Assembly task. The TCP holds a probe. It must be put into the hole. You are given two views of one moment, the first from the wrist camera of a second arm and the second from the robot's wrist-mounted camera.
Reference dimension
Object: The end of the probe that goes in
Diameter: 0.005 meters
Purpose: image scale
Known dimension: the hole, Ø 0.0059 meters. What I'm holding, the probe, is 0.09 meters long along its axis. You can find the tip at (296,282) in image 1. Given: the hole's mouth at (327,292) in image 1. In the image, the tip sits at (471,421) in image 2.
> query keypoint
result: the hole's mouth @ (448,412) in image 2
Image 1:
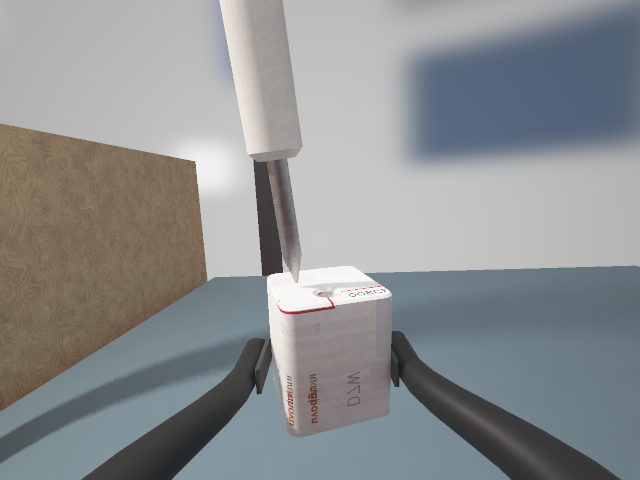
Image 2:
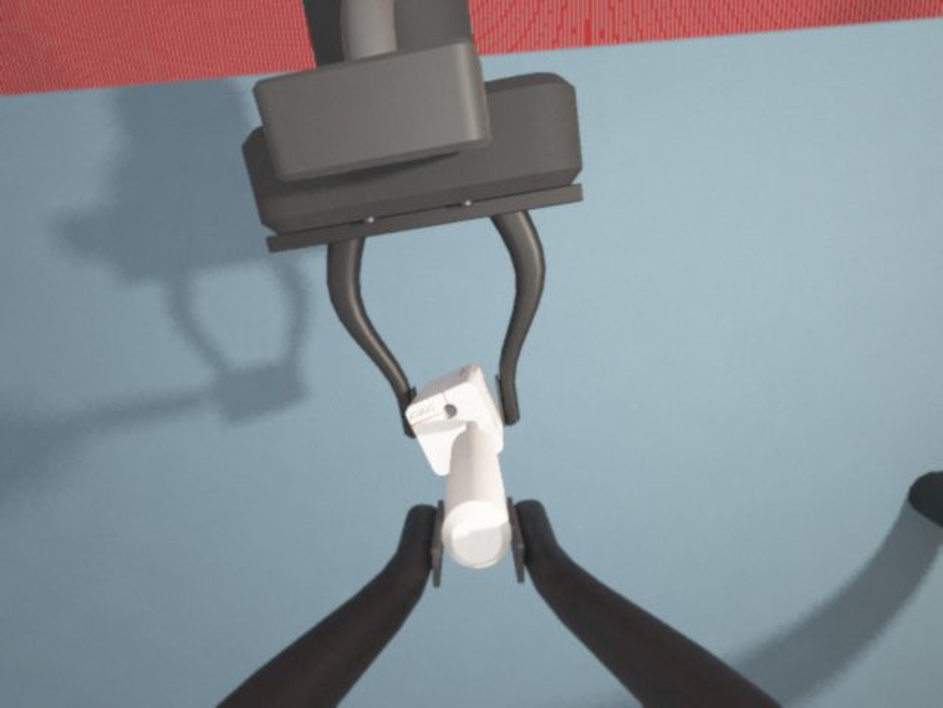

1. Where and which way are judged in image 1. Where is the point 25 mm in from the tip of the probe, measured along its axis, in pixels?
(281,190)
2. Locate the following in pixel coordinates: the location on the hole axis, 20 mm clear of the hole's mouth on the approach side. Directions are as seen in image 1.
(325,214)
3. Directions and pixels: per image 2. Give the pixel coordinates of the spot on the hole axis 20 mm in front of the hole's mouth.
(441,431)
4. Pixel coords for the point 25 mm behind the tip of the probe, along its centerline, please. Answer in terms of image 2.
(472,441)
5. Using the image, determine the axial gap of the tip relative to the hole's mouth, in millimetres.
1
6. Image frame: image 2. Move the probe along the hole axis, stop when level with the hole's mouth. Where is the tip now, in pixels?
(472,420)
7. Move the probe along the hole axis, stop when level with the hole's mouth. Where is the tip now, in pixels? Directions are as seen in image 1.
(296,287)
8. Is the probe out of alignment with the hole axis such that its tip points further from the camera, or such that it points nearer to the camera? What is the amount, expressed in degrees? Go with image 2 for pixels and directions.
7° further
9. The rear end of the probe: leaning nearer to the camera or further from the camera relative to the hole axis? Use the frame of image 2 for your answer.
Nearer
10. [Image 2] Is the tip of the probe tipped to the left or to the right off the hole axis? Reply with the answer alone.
Left
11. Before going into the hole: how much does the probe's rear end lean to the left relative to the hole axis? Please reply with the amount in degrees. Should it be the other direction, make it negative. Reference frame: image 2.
-3
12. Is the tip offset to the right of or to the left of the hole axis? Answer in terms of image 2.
Right
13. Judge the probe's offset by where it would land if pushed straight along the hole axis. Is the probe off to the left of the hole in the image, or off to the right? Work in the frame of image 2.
It's off to the right.
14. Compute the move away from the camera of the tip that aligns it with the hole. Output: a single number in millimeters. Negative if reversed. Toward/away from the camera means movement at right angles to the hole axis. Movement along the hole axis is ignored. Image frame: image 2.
-1
